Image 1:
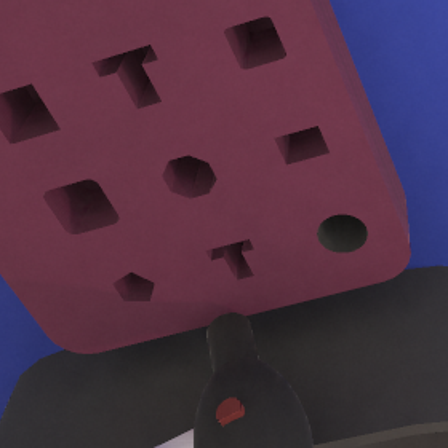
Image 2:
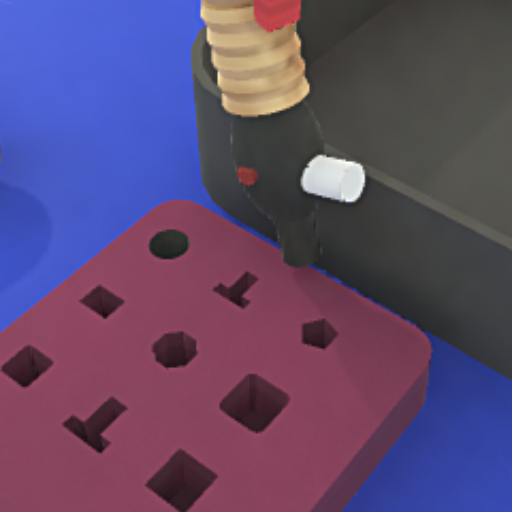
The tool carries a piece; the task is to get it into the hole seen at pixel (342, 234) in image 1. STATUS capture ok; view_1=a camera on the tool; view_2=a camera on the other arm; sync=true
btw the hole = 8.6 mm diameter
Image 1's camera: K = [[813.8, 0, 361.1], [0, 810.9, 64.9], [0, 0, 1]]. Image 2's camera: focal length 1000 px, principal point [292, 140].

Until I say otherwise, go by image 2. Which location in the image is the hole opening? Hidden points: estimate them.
[169, 244]
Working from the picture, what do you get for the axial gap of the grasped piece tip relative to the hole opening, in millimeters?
2.6
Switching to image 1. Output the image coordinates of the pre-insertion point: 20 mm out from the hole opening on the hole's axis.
[340, 325]
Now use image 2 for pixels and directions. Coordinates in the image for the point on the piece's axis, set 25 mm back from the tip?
[278, 150]
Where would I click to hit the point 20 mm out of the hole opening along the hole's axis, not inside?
[160, 174]
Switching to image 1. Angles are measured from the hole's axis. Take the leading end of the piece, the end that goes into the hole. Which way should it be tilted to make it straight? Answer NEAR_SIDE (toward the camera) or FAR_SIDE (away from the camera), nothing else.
NEAR_SIDE
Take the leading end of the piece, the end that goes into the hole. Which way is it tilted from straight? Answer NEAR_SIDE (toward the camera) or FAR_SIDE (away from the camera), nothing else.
FAR_SIDE
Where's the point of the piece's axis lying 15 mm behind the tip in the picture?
[242, 395]
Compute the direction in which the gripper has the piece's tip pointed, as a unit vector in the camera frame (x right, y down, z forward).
[-0.29, -0.46, 0.84]
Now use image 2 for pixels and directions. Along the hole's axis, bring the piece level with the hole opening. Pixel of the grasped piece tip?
[302, 264]
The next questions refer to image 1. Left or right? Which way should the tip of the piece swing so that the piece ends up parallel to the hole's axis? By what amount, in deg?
16 deg right
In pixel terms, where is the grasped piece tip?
[228, 328]
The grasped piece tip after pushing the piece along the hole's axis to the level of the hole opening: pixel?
[230, 317]
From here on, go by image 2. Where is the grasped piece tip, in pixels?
[302, 256]
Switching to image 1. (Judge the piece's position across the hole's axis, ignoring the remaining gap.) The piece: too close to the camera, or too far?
Too far
